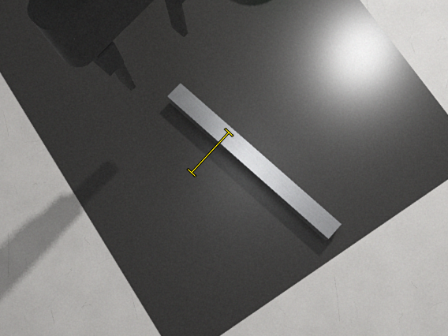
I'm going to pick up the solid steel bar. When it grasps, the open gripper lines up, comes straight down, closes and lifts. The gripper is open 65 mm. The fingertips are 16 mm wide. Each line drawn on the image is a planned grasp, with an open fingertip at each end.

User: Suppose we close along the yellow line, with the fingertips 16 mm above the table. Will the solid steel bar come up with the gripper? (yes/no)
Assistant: no
